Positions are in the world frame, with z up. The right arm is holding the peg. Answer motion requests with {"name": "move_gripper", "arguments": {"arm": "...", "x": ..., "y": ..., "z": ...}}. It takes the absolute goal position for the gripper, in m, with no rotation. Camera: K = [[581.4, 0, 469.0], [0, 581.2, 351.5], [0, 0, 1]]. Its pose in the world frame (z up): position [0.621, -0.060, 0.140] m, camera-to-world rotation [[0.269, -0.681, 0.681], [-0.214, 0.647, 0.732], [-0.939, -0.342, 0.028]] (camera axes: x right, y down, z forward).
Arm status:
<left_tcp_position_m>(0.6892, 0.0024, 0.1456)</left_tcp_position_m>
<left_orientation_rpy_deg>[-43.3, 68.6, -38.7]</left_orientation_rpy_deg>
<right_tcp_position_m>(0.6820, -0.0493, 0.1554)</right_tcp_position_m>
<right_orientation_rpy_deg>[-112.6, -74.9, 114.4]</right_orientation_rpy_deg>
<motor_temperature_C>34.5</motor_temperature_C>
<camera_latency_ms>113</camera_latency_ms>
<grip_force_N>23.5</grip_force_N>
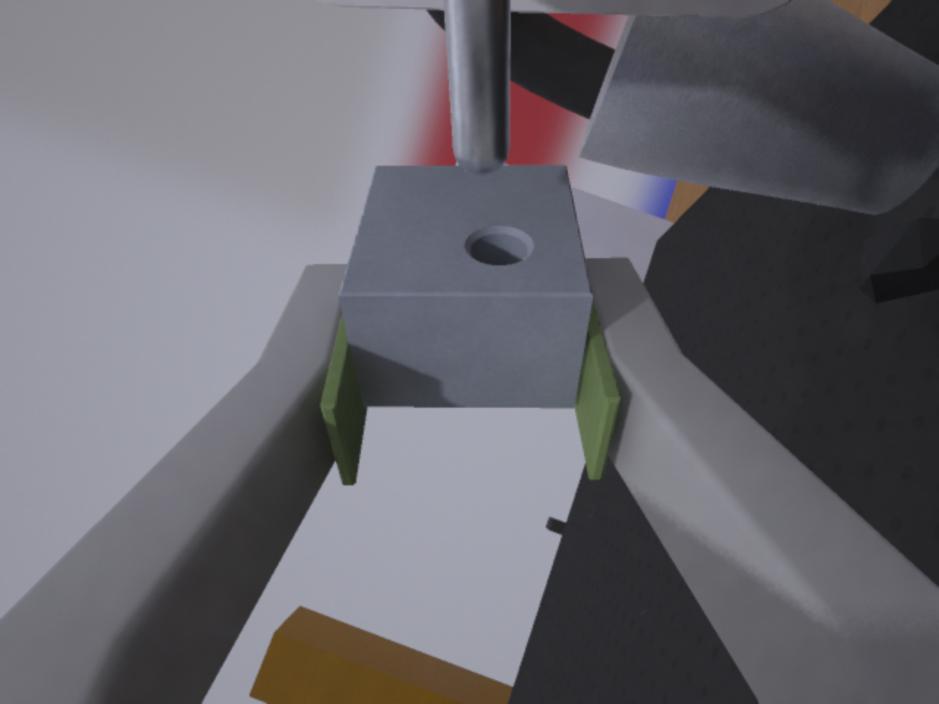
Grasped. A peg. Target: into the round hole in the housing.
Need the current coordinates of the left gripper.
(0.6892, 0.0024, 0.1456)

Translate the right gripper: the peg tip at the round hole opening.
{"name": "move_gripper", "arguments": {"arm": "right", "x": 0.6787, "y": -0.0423, "z": 0.1505}}

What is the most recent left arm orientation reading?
[-43.3, 68.6, -38.7]
